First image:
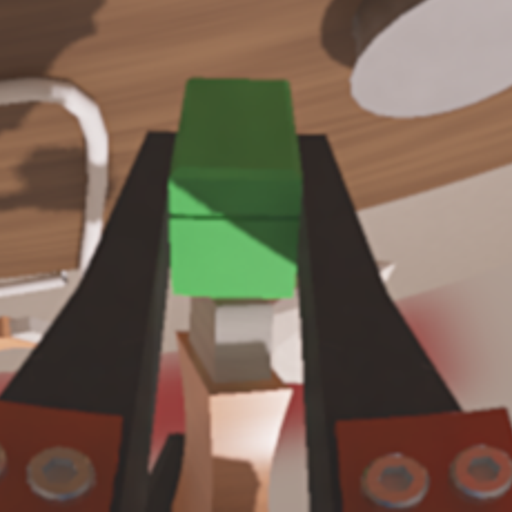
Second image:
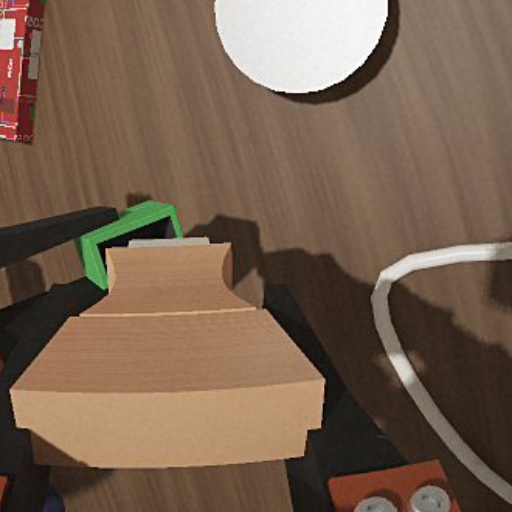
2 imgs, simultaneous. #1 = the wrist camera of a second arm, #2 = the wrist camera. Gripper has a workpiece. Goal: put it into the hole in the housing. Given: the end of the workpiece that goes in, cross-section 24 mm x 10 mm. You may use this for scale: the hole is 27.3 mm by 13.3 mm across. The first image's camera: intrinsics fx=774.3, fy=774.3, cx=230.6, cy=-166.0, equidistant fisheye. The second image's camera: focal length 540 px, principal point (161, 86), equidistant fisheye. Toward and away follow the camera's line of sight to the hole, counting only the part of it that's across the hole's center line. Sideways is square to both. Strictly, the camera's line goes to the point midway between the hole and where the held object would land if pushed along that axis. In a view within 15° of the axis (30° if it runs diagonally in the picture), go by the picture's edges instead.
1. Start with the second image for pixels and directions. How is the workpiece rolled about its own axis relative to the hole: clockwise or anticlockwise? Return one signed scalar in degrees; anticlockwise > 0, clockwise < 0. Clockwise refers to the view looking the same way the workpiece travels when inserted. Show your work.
Across its tip, its midline runs from (132, 254) to (206, 251)
Matched to the hole, that would run from (134, 262) to (205, 243)
So it's rolled about 14° clockwise
Final answer: -14

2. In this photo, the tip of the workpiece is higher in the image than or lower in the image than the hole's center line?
higher

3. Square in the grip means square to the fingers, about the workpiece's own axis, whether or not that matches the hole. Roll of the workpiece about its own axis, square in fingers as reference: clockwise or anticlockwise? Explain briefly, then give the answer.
Across its tip, its midline runs from (132, 254) to (206, 251)
Square in the fingers, that would run from (132, 252) to (206, 253)
So it's rolled about 3° anticlockwise
Final answer: anticlockwise

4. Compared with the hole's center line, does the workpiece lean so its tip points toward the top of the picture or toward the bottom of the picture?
up

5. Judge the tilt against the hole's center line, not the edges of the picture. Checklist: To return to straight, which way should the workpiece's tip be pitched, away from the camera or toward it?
The tip should be pitched 19° toward the camera.

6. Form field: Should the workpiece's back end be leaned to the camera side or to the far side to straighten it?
The back end should be leaned 19° to the far side.

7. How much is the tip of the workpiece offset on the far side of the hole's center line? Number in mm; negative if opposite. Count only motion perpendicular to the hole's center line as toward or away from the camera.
3.3
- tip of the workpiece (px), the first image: (229, 288)
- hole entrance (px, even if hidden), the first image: (234, 238)
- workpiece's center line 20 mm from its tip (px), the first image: (226, 383)
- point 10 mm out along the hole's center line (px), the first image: (233, 280)
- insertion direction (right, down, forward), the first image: [0.02, -0.99, -0.13]
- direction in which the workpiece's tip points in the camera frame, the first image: [0.03, -0.95, 0.31]
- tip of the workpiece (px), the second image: (169, 253)
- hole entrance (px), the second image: (140, 247)
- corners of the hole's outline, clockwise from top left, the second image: (96, 243), (170, 215), (181, 251), (108, 280)
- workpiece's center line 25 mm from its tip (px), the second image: (169, 282)
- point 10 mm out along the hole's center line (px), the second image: (151, 252)
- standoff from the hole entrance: 15.3 mm
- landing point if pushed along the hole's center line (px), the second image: (150, 245)
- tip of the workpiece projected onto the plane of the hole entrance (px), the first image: (230, 225)
